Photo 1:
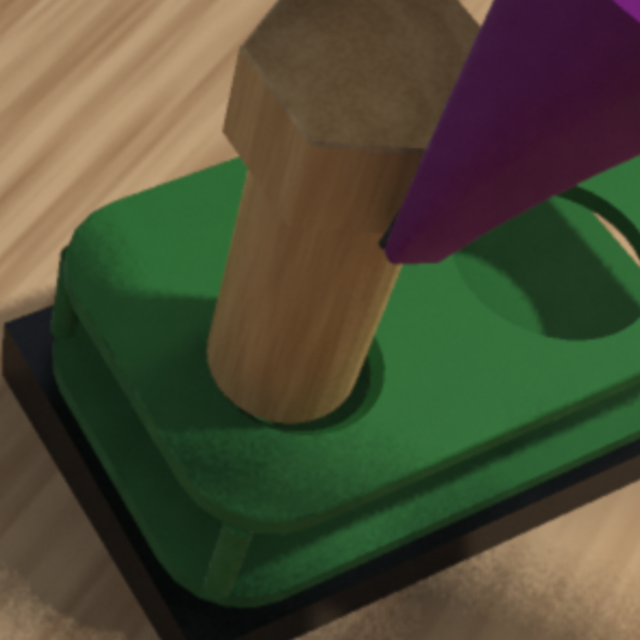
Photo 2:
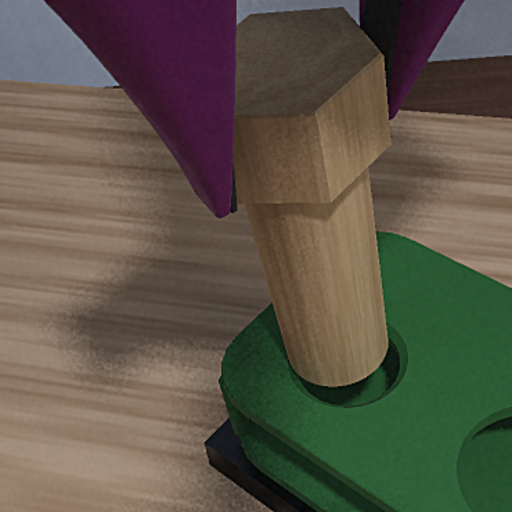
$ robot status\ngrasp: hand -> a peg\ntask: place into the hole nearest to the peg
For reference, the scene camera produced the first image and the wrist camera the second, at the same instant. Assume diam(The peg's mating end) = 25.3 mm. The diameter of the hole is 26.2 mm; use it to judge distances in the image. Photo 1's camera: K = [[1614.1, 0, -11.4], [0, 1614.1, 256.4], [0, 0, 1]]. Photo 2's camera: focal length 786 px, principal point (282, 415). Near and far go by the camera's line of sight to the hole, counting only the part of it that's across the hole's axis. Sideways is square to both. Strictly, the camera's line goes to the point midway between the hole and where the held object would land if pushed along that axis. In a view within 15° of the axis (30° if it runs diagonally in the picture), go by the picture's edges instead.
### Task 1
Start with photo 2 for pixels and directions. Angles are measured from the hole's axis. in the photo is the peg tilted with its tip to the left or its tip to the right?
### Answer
right
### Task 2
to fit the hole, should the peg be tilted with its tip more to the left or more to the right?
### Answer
left
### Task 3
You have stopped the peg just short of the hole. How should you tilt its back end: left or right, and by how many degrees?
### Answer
Right, 4°
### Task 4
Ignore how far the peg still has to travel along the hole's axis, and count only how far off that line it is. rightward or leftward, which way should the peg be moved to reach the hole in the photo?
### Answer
rightward
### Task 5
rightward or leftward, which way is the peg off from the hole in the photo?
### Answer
leftward
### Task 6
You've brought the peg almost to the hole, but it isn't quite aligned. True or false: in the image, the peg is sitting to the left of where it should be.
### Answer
True
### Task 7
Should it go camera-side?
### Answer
Yes.
